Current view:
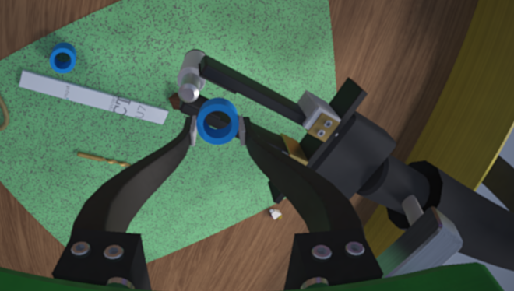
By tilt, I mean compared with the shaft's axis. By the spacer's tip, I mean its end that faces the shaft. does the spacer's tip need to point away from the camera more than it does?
no

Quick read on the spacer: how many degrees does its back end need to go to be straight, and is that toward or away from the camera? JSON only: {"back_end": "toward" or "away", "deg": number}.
{"back_end": "away", "deg": 10}

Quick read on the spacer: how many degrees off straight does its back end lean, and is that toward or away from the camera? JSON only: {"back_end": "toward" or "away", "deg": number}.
{"back_end": "toward", "deg": 10}

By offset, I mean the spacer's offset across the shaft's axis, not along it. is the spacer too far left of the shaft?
no

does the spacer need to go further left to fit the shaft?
yes

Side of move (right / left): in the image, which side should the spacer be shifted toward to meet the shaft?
Left

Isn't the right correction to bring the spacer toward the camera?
Yes
